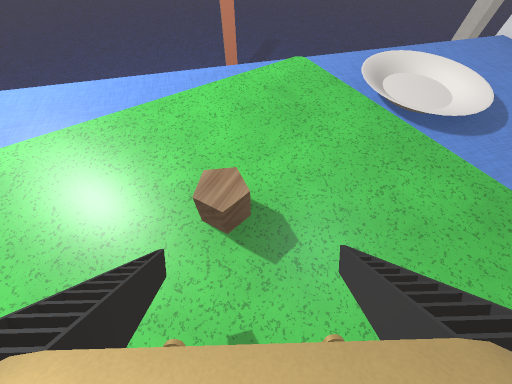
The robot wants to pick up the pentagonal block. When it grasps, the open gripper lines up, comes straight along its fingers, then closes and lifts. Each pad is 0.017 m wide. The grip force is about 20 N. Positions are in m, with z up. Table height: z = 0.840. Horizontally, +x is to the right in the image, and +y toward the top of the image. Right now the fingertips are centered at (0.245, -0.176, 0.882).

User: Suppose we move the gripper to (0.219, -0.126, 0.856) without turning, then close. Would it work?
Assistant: Yes

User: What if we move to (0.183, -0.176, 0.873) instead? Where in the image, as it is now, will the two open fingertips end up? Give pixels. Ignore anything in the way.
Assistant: (64, 267) and (230, 263)

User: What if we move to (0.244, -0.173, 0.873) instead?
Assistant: (170, 261) and (333, 258)
